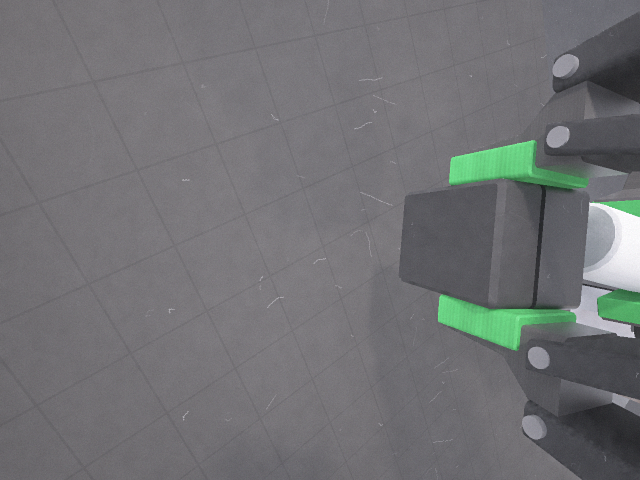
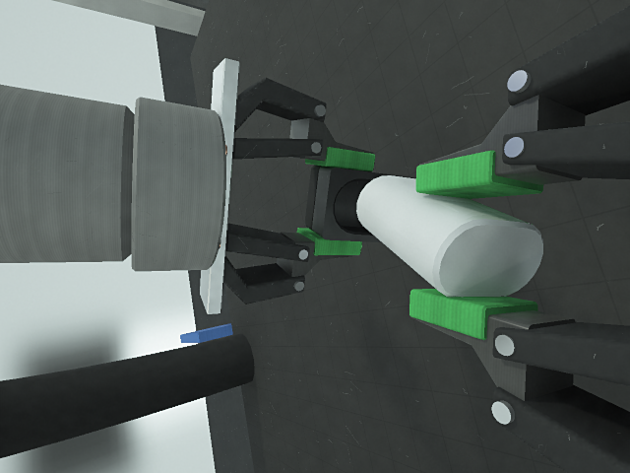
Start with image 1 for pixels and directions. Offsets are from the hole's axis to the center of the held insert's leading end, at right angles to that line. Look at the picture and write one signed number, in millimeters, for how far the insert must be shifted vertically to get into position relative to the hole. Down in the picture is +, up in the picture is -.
+4.5 mm
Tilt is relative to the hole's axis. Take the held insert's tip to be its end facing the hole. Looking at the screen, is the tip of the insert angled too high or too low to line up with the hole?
Too high
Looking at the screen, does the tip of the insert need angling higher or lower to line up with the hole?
Lower
